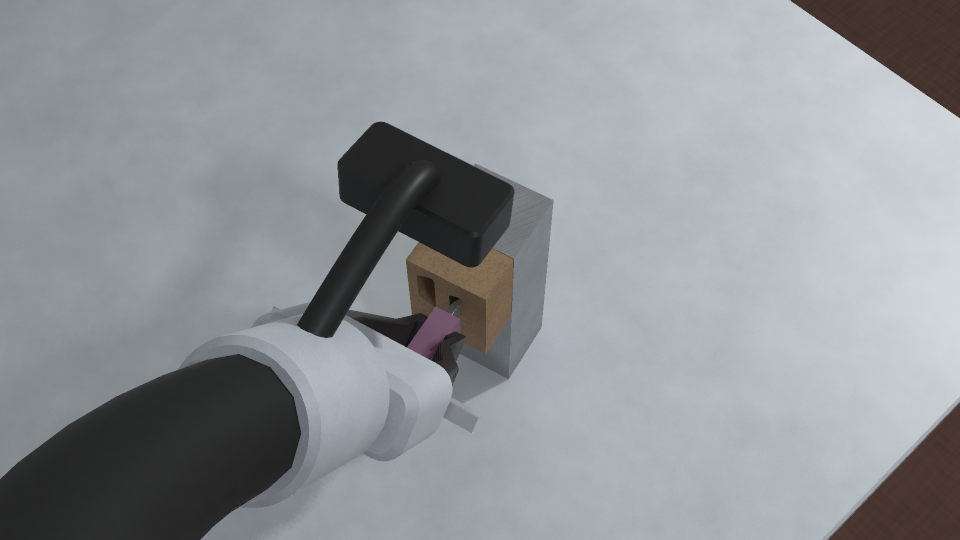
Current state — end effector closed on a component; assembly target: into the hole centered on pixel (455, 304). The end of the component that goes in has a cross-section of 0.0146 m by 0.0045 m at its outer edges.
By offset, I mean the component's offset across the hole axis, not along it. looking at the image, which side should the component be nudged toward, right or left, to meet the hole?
left

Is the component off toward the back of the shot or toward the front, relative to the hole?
Toward the front

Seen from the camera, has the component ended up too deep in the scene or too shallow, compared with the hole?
Too shallow

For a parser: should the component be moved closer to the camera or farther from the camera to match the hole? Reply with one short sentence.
It should be moved farther from the camera.
